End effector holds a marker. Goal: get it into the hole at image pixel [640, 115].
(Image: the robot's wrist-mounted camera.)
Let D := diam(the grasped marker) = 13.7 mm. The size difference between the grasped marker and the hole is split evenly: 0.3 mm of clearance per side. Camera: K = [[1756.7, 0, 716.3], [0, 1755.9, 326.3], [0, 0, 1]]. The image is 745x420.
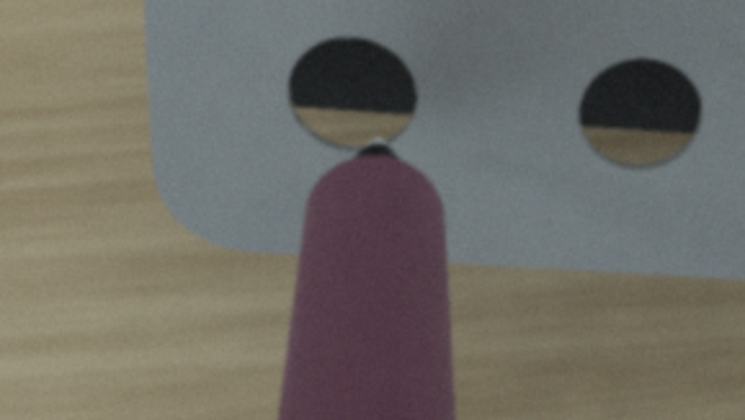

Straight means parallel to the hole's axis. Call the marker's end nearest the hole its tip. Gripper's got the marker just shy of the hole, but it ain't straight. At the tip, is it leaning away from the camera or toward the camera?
Away
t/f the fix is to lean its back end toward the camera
false
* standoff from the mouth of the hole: 5.0 mm
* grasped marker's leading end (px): (378, 143)
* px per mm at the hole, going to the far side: 7.9
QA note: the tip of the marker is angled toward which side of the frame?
Left
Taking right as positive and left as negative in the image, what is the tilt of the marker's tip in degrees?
-3.1°
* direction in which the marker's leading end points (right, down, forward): [-0.16, -0.44, 0.89]
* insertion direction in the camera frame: [-0.10, -0.55, 0.83]
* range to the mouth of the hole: 20.2 cm
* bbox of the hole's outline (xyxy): [578, 58, 702, 170]
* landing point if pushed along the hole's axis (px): (380, 122)
